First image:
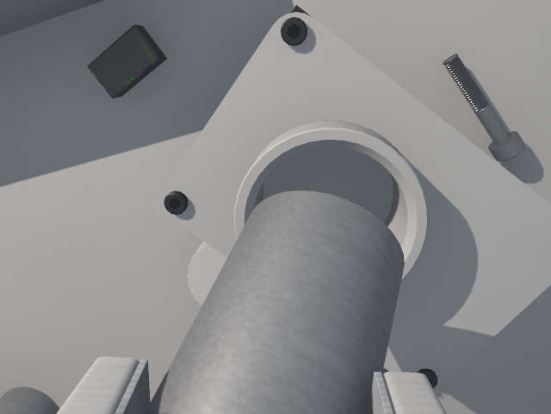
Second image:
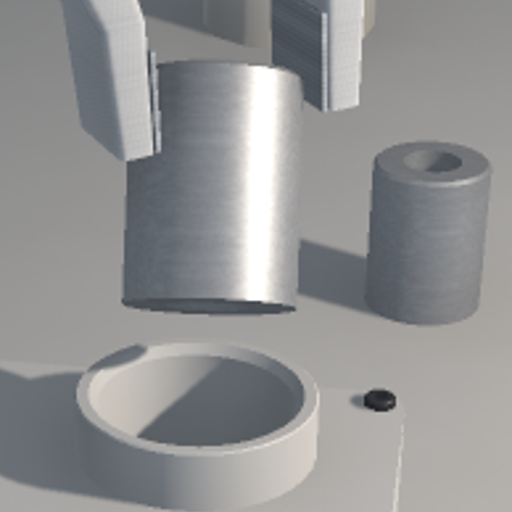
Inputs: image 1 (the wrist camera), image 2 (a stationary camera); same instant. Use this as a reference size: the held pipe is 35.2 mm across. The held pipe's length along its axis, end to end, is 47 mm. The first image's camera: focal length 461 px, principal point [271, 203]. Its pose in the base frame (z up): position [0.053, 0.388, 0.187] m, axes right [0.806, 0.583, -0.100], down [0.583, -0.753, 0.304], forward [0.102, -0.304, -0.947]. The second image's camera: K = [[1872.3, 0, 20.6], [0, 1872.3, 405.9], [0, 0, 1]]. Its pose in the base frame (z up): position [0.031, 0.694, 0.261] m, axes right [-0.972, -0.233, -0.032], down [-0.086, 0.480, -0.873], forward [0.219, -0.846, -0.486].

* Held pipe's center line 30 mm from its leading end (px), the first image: [276, 376]
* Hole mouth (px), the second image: [196, 392]
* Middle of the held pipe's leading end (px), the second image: [209, 306]
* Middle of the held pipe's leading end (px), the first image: [322, 250]
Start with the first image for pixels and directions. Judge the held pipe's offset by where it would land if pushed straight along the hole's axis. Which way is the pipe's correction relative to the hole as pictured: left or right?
Right
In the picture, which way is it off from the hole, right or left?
left
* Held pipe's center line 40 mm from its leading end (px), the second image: [216, 110]
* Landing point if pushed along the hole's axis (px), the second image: [207, 393]
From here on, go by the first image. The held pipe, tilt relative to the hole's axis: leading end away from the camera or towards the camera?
Towards
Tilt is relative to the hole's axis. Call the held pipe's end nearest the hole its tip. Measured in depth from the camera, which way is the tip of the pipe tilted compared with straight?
Toward the camera
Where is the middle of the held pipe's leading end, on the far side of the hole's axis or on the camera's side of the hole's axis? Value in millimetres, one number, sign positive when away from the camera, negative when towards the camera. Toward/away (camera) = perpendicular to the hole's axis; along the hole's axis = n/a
-1.5
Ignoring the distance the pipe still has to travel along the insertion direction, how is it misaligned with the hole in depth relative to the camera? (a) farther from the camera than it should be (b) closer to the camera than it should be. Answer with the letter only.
b
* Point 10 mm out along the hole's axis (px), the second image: [196, 349]
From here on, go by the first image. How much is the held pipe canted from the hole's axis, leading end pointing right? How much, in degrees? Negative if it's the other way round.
16.9
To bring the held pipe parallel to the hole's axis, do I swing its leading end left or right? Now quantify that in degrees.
Left, 16.9 degrees
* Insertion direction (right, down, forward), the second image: [0.03, 0.87, 0.49]
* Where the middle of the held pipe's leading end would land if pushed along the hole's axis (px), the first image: [321, 219]
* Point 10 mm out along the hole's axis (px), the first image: [329, 239]
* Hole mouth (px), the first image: [328, 224]
